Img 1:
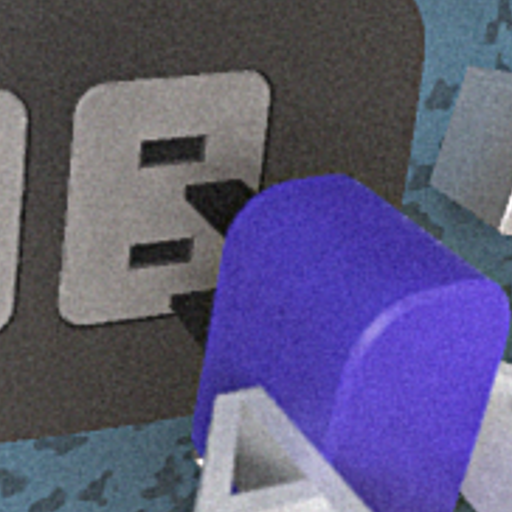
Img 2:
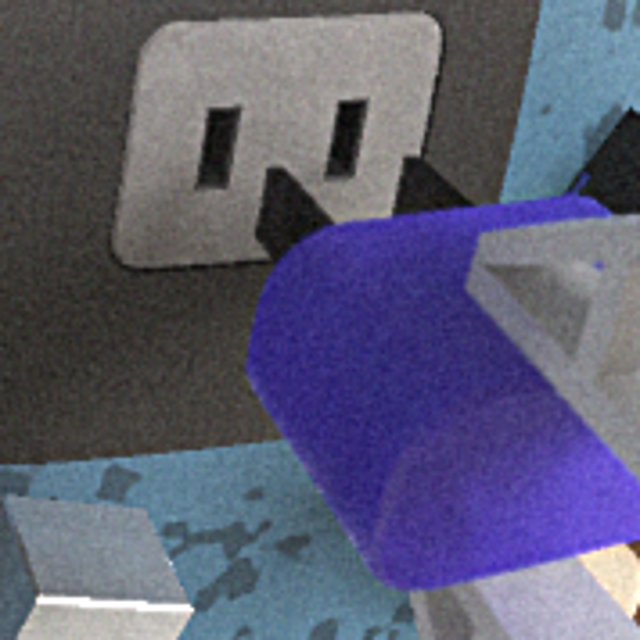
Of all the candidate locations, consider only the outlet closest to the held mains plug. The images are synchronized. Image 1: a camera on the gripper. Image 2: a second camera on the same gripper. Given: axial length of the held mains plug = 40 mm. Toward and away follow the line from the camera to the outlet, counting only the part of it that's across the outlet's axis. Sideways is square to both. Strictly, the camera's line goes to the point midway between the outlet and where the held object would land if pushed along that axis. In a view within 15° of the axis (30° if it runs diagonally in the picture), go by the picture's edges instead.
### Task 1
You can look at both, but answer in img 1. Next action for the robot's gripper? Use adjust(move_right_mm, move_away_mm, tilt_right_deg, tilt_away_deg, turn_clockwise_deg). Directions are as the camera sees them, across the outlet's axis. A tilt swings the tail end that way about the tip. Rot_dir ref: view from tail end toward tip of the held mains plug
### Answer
adjust(0.1, 0.4, 0, 0, 0)

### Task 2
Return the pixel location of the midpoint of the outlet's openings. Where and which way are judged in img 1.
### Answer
[167, 203]

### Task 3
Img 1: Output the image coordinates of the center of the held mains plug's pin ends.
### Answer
[203, 242]

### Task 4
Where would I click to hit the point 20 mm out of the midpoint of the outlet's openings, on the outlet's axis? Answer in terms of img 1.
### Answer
[244, 285]

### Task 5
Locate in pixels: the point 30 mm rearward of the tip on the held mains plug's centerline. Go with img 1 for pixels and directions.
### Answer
[345, 394]

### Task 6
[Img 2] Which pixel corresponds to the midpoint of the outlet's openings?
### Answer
[283, 144]

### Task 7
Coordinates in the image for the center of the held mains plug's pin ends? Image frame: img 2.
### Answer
[336, 193]

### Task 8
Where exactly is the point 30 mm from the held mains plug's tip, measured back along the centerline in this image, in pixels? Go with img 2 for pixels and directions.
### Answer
[517, 388]

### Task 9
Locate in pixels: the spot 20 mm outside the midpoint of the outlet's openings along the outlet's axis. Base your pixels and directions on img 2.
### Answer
[382, 250]

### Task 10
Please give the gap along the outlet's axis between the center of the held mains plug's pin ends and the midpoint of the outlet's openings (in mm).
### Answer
10.6 mm

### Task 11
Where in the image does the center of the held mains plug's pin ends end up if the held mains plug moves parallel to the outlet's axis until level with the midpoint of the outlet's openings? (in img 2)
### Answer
[286, 141]

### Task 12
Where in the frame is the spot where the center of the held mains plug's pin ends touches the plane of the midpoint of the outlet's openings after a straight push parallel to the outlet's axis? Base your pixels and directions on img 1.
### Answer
[164, 201]

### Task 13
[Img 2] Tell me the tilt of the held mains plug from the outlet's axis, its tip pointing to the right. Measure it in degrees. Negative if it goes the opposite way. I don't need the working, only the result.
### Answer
0
